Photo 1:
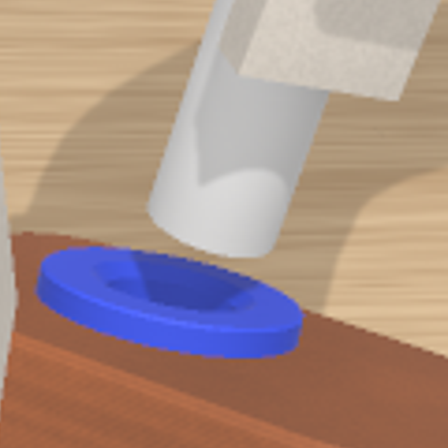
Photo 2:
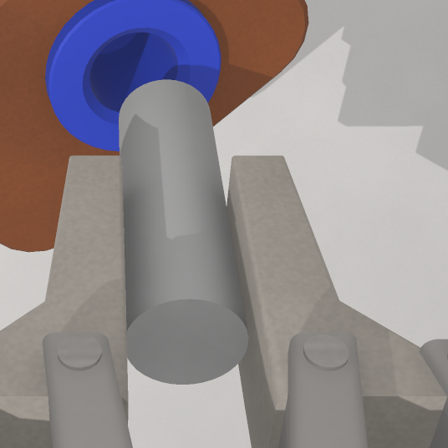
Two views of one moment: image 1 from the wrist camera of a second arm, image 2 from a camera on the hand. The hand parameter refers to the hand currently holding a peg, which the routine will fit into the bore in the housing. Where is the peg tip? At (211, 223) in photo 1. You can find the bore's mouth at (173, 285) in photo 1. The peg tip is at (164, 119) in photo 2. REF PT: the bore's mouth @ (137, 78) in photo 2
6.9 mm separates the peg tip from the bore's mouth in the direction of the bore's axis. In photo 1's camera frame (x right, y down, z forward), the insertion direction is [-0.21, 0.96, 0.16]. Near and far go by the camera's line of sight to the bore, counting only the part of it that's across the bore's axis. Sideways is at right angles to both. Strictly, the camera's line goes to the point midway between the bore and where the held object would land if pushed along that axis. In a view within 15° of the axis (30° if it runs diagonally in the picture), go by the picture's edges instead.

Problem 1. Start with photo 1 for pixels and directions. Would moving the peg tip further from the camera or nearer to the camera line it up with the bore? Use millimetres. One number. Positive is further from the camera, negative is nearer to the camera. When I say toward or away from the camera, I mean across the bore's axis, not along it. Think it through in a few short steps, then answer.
Photo 1: tip at (211, 223), bore at (173, 285)
Photo 2: tip at (164, 119), bore at (137, 78)
Let g be the gap along the axis, d the offset away from photo 1's camera, and s the offset to the right in photo 1
s ≈ 2.7 mm
In photo 1 it looks 7.8 mm out along the axis: 0.97 g + 0.24 d = 7.8
In photo 2 it looks 0.8 mm across the axis (right is positive): 0.64 d - 0.77 s = 0.8
Solving: g = 6.9 mm, d = 4.5 mm
Answer: -4.5
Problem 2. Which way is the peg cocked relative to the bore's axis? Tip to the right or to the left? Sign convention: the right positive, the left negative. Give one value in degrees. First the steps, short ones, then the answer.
Tip at (211, 223)
10 mm back along its center line: (237, 146)
If it were straight, that would be at (229, 139)
The difference has a component of 9.8 px to the right
At about 8.87 px/mm, that's 9.8 / 8.87 = 1.1 mm
Its rear end leans asin(1.1 / 10) = 6° that way, so its tip points to the left
Answer: -6
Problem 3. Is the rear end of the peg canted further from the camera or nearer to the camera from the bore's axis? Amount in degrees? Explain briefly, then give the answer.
If it were straight, the peg would be seen about 78° from end-on
It's seen about 66° from end-on
Its rear end leans 78 - 66 = 12° nearer to the camera, so its tip points further from the camera
Answer: 12° nearer
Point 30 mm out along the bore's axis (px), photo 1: (228, 26)
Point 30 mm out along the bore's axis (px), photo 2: (192, 181)
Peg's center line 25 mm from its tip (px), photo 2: (173, 214)
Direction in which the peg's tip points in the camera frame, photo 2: [0.00, -0.61, 0.79]
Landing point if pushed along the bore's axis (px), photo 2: (153, 98)
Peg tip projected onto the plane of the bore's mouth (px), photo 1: (198, 281)
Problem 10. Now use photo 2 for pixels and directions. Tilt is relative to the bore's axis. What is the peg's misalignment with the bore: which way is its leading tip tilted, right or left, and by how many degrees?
Right, 13 degrees
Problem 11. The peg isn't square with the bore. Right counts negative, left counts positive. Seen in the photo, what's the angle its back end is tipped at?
13°
